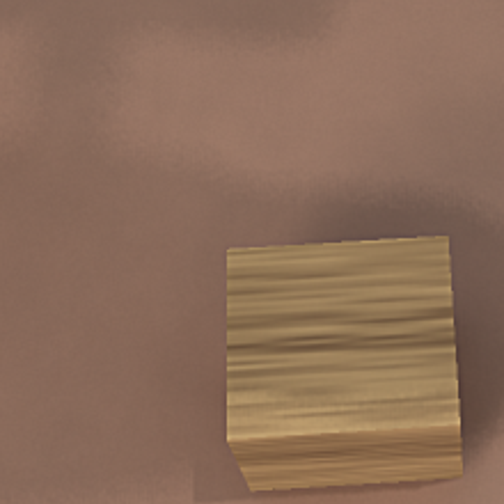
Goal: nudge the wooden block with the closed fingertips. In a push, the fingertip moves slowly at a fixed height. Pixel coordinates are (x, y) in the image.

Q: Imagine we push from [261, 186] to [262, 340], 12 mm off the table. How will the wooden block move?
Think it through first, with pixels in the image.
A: In the image, it goes mostly down.
The center of mass is at [347, 366]. Projected to the push's height, it's at [350, 377].
The push's line passes left of the center of mass.
Pushing down, left of the center of mass, turns it counterclockwise.
Answer: It slides, and turns counterclockwise by about 20° (seen from above).
